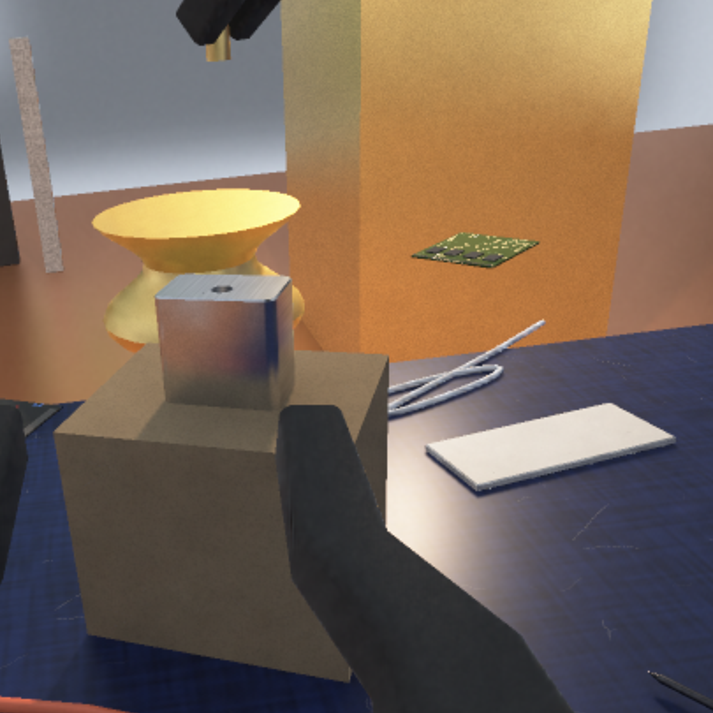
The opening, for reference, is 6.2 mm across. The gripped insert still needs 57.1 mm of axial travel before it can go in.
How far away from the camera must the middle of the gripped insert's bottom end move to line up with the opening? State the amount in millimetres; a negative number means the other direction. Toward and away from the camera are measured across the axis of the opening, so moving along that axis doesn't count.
-2.5
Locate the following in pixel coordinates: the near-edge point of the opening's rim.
(221, 292)
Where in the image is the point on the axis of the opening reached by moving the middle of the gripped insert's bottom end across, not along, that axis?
(205, 62)
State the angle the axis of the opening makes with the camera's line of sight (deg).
73
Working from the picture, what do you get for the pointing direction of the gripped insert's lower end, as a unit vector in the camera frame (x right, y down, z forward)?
[0.09, 0.90, 0.43]
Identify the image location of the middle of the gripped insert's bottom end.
(218, 60)
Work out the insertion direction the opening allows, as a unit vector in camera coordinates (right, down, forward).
[0.09, 0.90, 0.43]
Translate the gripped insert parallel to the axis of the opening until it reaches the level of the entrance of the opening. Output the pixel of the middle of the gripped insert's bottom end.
(233, 285)
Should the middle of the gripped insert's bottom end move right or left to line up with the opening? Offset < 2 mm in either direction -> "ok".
Left
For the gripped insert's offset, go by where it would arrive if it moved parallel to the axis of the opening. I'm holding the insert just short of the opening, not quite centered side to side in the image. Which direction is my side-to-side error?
Rightward.
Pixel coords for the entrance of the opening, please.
(221, 289)
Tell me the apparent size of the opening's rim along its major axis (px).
23
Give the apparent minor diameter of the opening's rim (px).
7
